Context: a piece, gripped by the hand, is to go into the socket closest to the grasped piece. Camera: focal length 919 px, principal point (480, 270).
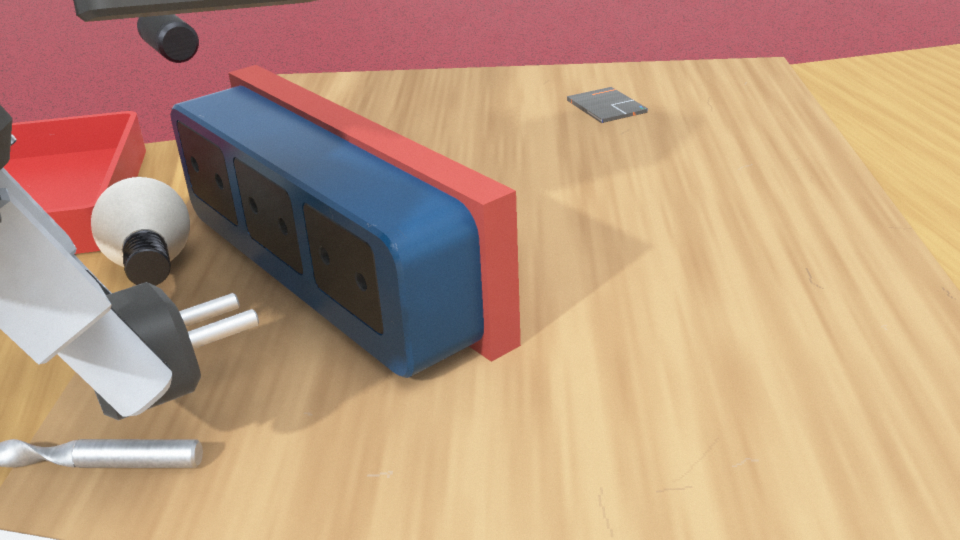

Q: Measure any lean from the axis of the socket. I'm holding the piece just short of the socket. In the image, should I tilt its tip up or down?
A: Up

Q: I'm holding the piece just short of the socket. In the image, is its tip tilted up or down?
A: Down

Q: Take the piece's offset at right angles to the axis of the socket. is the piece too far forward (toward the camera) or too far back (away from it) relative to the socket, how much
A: too far forward, 2.5 mm

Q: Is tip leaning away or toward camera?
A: toward

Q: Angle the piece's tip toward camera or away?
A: away

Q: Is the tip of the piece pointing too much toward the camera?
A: Yes
